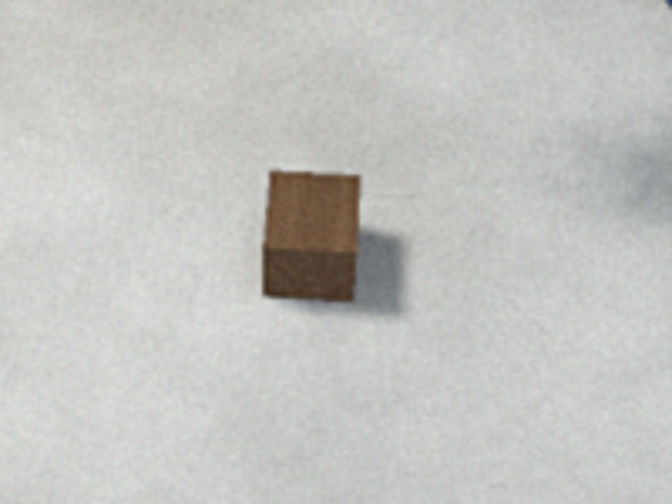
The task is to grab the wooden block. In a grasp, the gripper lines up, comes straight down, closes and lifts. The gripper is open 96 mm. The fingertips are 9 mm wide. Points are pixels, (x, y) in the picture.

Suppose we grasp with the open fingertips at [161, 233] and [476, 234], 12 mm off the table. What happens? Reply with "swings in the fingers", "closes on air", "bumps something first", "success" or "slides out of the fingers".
success
